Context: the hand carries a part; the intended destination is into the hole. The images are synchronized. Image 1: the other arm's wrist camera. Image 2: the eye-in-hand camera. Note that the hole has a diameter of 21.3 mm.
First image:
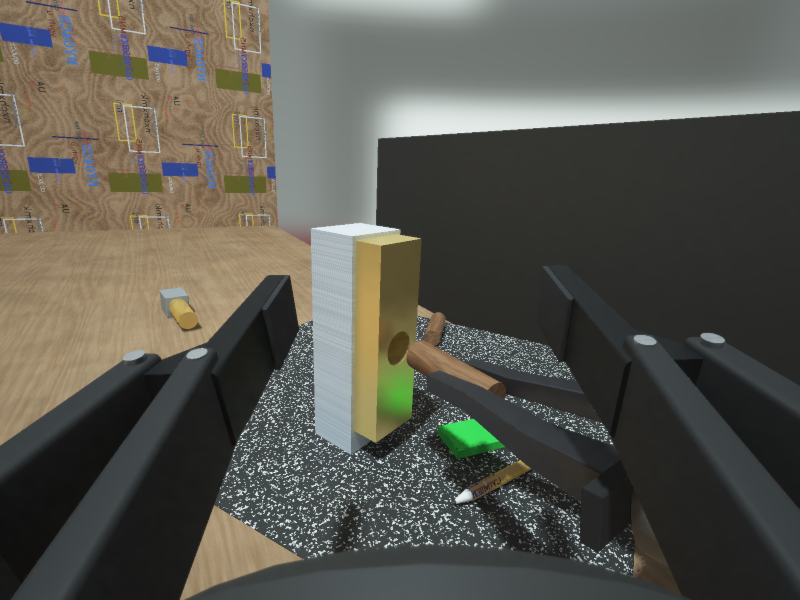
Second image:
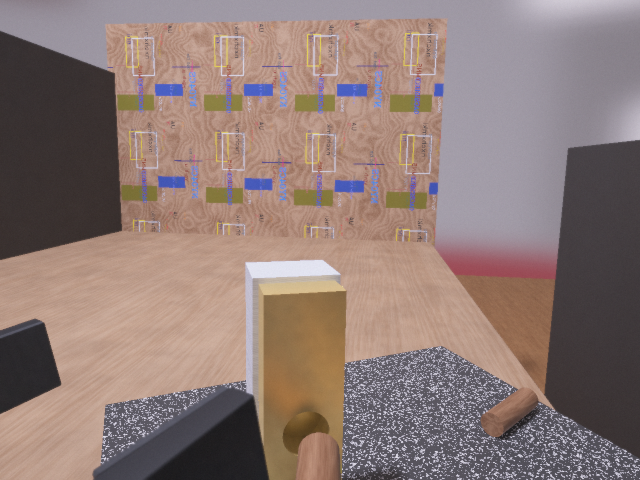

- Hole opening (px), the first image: (398, 348)
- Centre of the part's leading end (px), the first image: (418, 354)
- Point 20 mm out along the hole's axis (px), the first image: (426, 358)
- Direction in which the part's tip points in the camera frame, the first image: [-0.60, -0.27, 0.75]
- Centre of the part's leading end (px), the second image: (318, 451)
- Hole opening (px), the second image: (306, 434)
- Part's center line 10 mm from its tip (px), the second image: (318, 467)
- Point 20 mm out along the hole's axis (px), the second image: (317, 462)
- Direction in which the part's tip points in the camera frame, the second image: [0.00, -0.15, 0.99]
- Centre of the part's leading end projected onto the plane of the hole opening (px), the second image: (312, 434)
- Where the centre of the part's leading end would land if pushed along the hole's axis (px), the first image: (401, 348)
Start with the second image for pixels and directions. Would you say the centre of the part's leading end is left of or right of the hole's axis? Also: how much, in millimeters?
2.2 mm right
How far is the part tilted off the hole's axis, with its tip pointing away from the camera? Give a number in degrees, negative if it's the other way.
5
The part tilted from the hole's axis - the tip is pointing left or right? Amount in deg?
14 deg right
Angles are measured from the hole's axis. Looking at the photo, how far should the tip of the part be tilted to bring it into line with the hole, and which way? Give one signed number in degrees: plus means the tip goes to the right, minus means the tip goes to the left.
-14°
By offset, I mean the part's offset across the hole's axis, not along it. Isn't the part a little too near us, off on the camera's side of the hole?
No
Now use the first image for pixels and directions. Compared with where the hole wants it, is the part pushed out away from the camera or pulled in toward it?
Pushed out
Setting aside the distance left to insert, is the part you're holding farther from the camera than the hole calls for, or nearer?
Farther
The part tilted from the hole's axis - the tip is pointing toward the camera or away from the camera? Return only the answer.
Away
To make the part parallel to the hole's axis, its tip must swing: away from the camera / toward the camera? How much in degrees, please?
13 deg toward
